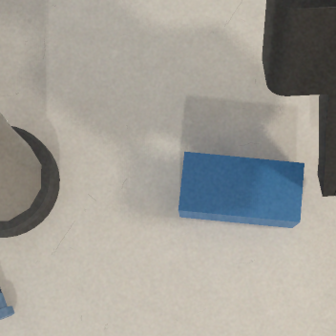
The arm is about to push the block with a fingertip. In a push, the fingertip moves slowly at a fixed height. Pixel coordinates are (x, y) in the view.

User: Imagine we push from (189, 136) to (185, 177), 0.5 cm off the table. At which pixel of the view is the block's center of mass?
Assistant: (240, 191)

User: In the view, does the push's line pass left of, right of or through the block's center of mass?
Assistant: Left of it

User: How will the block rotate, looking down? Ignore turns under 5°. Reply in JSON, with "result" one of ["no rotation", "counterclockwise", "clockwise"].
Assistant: {"result": "counterclockwise"}
